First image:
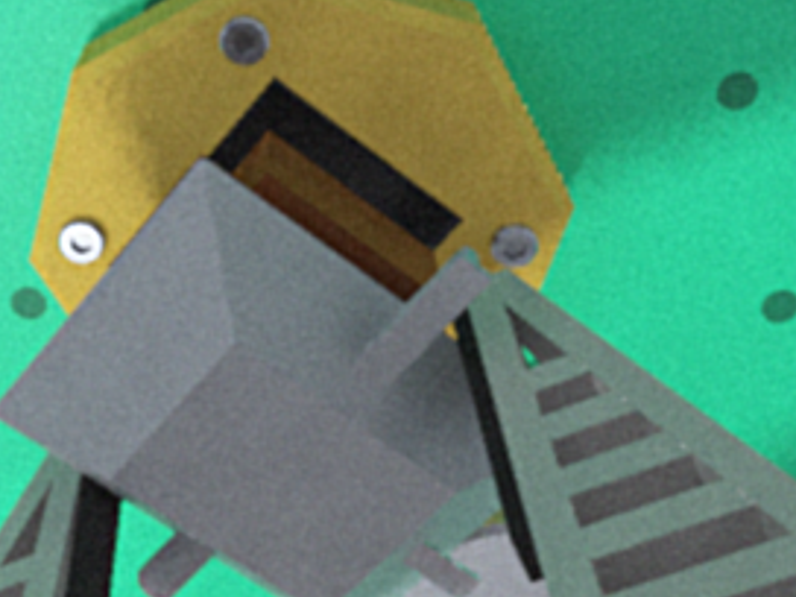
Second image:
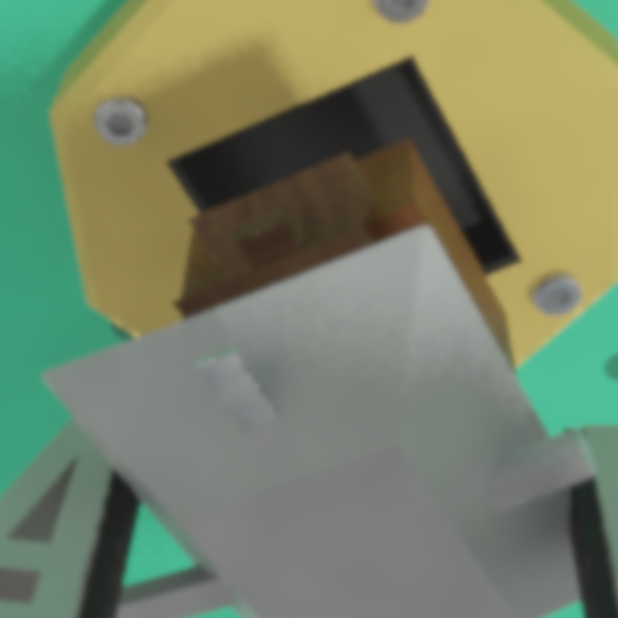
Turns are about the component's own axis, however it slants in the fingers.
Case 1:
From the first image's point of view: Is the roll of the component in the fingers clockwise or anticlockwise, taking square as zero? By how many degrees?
27° anticlockwise
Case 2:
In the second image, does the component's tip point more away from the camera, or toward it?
away
